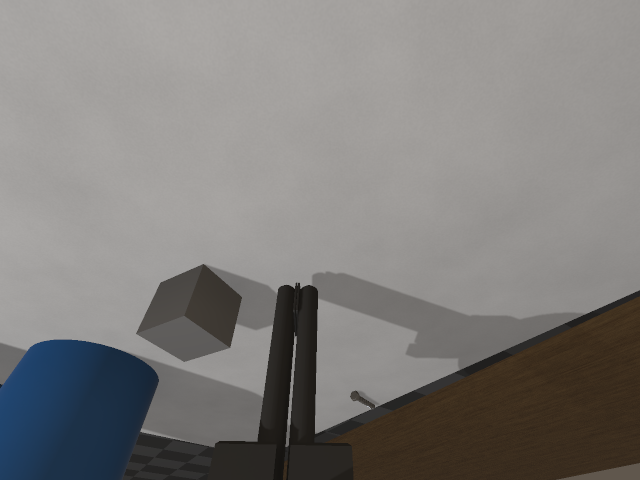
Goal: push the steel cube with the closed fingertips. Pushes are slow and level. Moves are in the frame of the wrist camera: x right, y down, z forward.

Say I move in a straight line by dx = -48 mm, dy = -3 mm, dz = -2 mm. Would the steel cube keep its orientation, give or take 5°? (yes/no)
no
